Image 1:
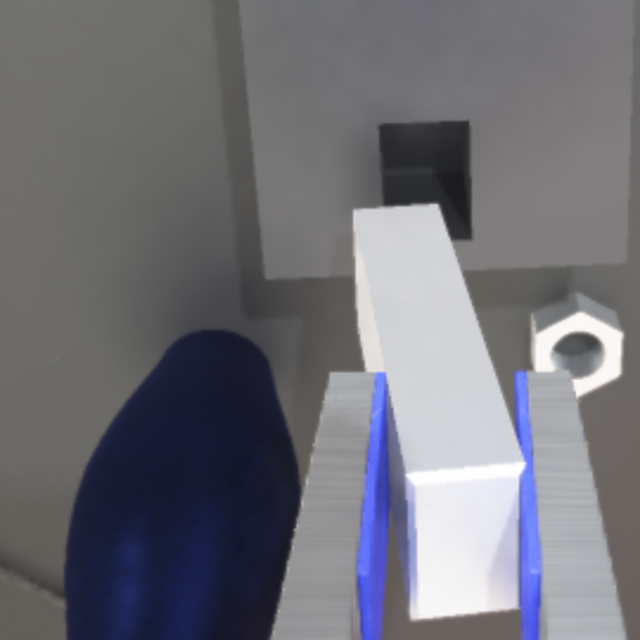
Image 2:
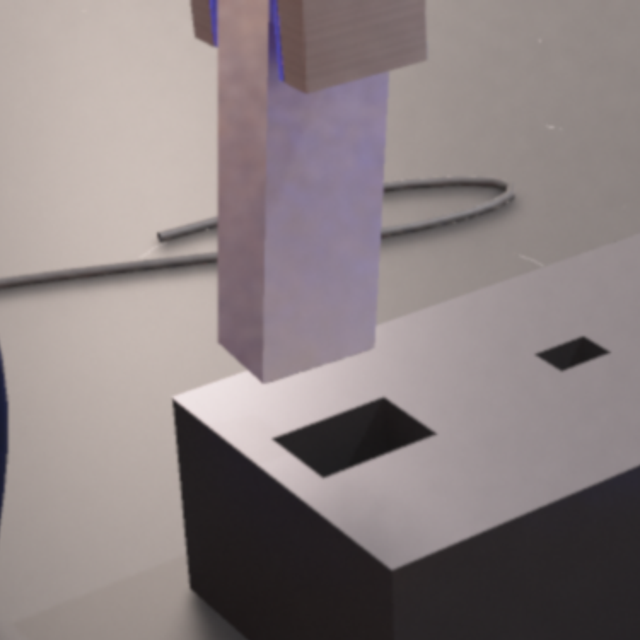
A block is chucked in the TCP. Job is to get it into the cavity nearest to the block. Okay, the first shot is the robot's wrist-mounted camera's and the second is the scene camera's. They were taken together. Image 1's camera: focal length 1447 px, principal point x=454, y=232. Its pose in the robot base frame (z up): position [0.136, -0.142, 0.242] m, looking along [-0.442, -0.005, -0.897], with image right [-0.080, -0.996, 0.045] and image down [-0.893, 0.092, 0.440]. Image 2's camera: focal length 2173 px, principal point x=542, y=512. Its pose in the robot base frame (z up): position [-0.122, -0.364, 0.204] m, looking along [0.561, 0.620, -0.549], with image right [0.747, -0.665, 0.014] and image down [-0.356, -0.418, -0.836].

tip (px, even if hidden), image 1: x=396, y=262
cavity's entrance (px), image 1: x=426, y=183
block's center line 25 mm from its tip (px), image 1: x=417, y=344
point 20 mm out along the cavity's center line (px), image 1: x=430, y=240
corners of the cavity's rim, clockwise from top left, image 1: x=378, y=124, x=469, y=120, x=472, y=240, x=384, y=244
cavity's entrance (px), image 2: x=354, y=436
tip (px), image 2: x=296, y=349
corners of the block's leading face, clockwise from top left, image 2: x=225, y=347, x=326, y=316, x=366, y=351, x=264, y=384
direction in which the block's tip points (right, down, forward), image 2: [-0.09, 0.79, 0.60]
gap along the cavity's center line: 14.6 mm
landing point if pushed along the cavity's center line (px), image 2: x=300, y=435
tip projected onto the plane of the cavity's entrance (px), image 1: x=395, y=220
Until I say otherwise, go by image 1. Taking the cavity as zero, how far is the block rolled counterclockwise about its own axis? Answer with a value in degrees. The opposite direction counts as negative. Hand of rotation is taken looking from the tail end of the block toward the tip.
-1.0
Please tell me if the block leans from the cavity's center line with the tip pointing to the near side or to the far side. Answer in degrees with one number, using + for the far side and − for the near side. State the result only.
1.0
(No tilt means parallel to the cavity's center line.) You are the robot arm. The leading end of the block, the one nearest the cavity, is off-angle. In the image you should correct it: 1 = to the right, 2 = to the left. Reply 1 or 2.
1
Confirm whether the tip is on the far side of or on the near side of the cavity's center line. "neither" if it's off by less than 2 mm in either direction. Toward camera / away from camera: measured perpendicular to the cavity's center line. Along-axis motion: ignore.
far side
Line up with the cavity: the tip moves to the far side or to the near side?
near side
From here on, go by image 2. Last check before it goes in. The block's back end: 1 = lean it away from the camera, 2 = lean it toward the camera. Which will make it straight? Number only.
1
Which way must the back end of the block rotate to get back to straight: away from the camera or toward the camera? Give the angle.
Away from the camera, 4.3°
